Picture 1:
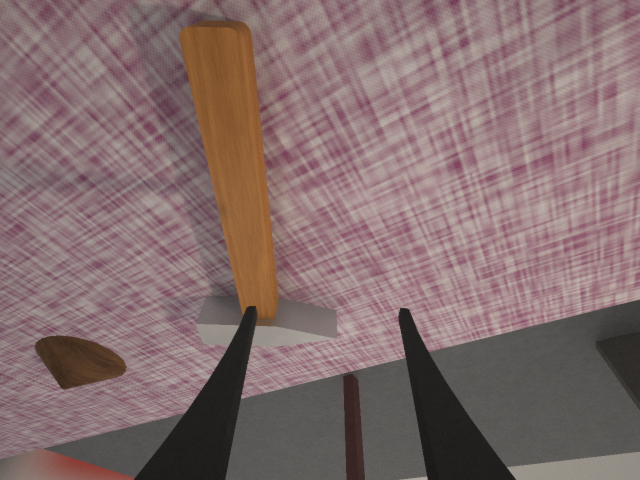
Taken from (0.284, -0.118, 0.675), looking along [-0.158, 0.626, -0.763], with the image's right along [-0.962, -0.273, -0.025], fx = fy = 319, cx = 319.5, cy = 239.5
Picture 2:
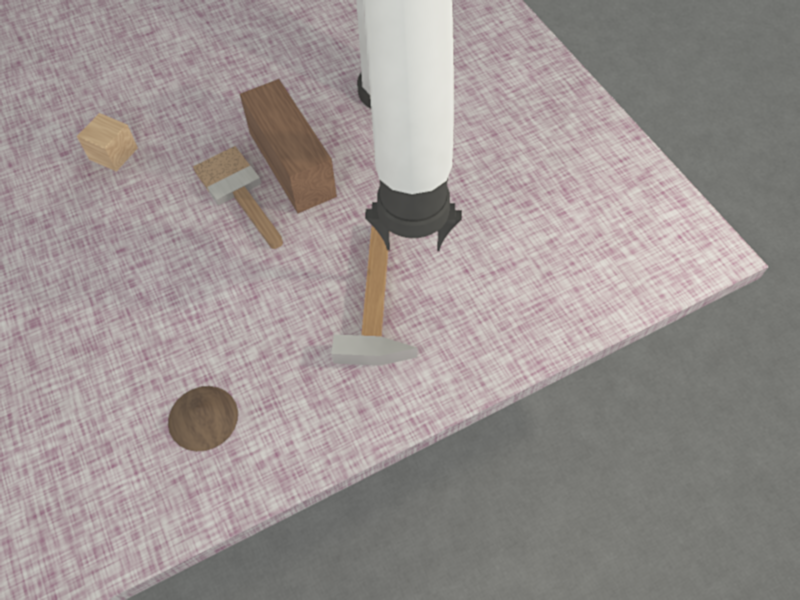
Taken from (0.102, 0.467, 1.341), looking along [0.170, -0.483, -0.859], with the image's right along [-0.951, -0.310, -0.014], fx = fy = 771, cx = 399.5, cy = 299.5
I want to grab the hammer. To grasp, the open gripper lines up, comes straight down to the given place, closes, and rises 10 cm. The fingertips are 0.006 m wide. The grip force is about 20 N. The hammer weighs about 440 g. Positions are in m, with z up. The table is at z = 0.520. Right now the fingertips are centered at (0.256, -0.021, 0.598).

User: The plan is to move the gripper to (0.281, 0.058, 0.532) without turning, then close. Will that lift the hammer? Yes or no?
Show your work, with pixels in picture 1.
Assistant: Open fingertips: (219, 292) and (299, 293)
Their height above the table: 0.012 m
Way in: clear.
The fingers overlap it by 0.007 m from their tips.
Width at the pads: 0.022 m
Once gripped, the pads press on it head-on.
Weight: about 440 g
Center of mass: (256, 312), 0.021 m horizontally from the middle of where it's gripped
The pads can hold that.
Answer: Yes

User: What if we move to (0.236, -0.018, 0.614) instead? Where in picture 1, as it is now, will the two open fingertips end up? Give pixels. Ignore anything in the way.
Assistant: (301, 360) and (451, 362)

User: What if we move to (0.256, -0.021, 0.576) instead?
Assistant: (265, 269) and (390, 270)

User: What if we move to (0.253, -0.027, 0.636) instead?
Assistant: (244, 406) and (437, 410)

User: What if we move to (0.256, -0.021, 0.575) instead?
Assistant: (265, 267) and (390, 269)

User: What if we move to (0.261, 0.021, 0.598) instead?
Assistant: (231, 360) and (349, 363)

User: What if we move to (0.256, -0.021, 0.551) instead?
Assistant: (273, 233) and (383, 234)

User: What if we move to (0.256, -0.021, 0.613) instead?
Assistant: (249, 344) and (406, 346)

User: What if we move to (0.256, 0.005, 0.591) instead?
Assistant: (251, 331) and (371, 333)
